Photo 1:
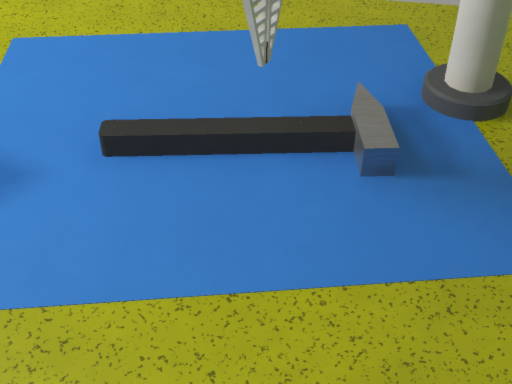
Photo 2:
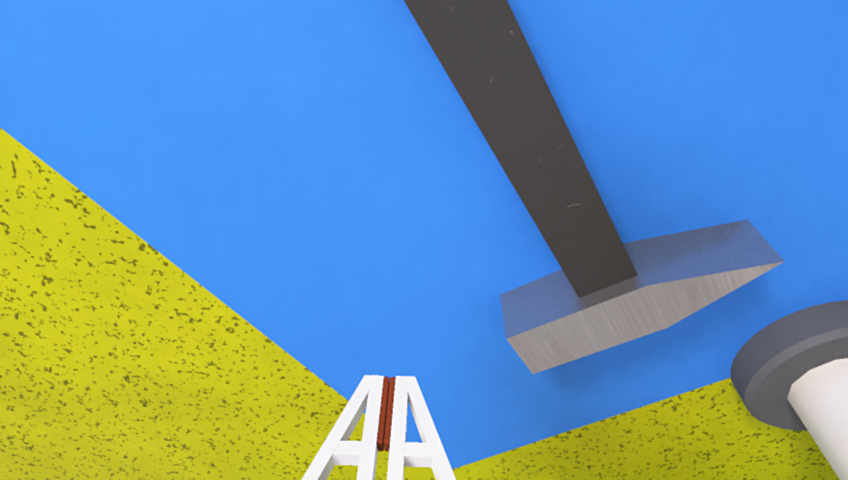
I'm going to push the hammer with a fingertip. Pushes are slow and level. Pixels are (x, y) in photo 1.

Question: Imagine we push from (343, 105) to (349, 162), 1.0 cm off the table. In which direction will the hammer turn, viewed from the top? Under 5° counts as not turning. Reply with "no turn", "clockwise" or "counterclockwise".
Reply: counterclockwise
